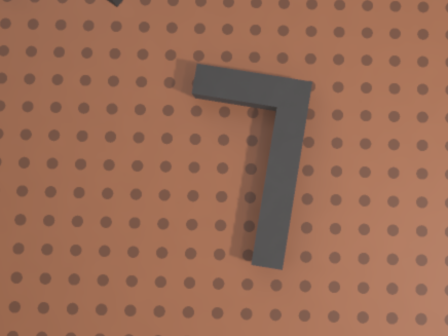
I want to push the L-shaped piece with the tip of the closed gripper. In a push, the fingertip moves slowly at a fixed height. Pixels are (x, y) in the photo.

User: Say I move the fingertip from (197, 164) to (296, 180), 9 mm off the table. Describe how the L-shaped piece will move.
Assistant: It slides, and turns counterclockwise by about 25° (seen from above).
